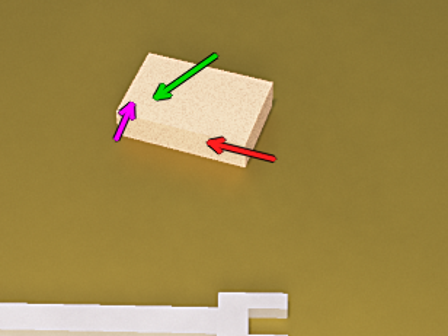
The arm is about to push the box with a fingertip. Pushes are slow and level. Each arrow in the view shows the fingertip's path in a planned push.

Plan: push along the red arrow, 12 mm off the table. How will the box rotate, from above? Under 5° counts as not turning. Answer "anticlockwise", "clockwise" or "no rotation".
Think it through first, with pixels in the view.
The push goes from (273, 159) to (210, 142).
In the view, it goes mostly left.
The center of mass is at (195, 108).
The push's line passes below the center of mass.
Pushing left, below the center of mass, turns it clockwise.
Answer: clockwise
